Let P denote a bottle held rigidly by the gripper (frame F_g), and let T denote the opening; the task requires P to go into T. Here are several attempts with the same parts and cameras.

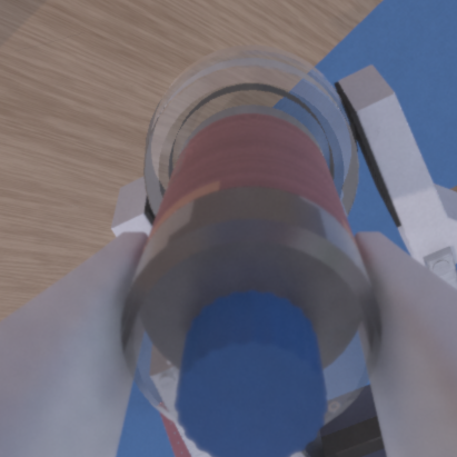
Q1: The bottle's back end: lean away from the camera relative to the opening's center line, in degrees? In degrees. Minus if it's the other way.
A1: 0
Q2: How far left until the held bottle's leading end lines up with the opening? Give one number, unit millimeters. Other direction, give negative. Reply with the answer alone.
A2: 0.0
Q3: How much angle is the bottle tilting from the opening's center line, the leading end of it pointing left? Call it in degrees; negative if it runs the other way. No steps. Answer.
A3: 0
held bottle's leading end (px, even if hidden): (251, 179)
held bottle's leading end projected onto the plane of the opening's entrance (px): (251, 177)

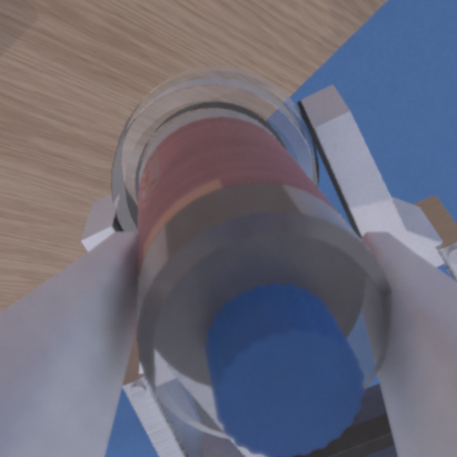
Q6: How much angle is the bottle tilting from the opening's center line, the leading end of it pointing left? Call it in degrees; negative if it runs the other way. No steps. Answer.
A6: +9
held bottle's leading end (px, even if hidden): (214, 184)
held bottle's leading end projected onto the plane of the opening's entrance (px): (216, 177)

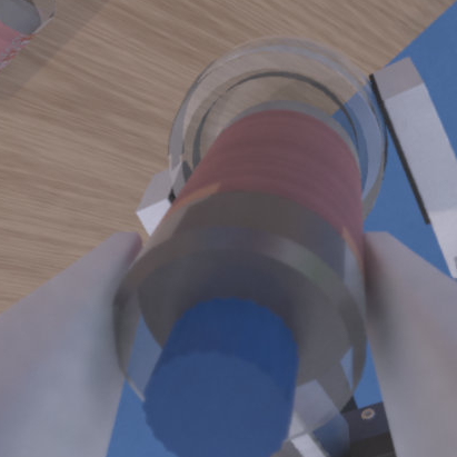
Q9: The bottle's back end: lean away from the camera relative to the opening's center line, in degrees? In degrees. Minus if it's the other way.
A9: +3
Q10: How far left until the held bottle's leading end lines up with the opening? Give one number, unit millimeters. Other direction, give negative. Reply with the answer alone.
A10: +2.9
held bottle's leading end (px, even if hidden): (284, 174)
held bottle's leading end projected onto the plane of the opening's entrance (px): (284, 173)

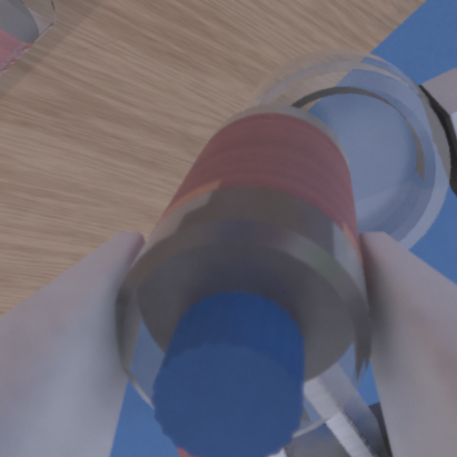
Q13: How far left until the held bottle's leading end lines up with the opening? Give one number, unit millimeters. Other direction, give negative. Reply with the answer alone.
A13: -15.1
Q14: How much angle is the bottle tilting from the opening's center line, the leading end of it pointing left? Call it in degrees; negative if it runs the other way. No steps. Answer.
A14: -5
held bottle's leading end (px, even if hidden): (274, 178)
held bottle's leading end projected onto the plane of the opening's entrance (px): (273, 175)

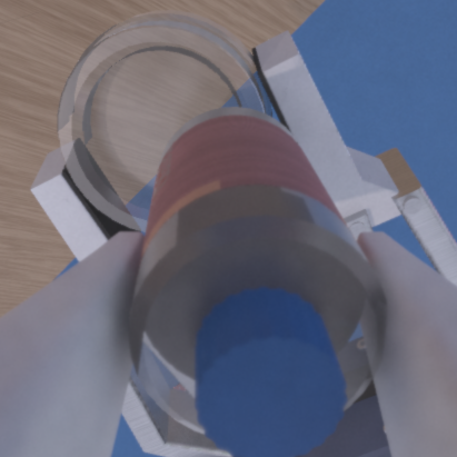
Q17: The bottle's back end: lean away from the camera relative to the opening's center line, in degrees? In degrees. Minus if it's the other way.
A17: -2
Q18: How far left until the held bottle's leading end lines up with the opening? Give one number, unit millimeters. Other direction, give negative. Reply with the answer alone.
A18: +17.9
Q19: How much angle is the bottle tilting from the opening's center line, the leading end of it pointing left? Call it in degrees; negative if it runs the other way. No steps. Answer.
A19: +4
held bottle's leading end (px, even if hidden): (232, 181)
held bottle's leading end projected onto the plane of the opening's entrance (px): (233, 170)
